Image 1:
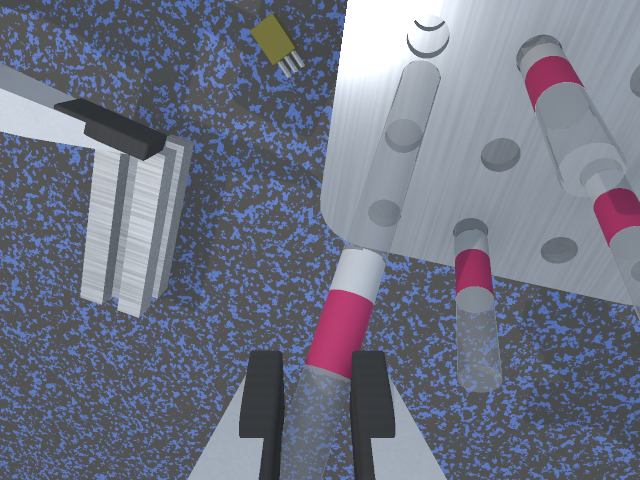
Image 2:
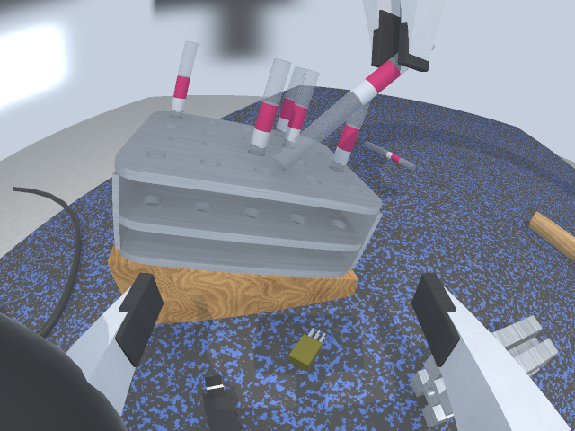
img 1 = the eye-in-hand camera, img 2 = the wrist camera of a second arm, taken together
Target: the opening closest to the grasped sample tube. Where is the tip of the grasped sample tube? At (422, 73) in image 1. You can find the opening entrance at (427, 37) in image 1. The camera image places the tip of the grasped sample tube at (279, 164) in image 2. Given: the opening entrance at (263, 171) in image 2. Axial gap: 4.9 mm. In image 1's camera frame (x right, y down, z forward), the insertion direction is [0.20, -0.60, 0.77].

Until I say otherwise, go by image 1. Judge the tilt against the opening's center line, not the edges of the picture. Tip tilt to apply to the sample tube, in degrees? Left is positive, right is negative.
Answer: +9°
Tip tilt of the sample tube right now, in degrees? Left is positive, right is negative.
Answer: -9°
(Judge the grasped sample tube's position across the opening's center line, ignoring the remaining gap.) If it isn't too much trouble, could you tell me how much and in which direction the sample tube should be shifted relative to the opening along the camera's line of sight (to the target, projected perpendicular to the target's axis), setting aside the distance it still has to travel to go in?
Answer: 7.2 mm toward the camera
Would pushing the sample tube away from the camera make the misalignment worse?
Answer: Yes
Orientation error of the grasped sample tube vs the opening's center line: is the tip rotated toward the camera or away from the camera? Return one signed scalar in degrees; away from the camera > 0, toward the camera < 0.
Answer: -30
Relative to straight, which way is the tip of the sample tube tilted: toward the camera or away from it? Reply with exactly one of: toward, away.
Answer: toward
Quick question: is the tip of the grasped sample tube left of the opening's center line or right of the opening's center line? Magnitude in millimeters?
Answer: 0.4 mm left
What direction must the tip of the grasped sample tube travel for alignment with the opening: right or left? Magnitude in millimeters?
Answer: 0.4 mm right
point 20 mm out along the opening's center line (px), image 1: (425, 63)
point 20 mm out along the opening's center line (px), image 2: (274, 133)
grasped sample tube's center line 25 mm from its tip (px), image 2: (317, 131)
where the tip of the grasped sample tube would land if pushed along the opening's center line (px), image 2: (277, 173)
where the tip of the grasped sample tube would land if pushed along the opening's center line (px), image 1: (423, 66)
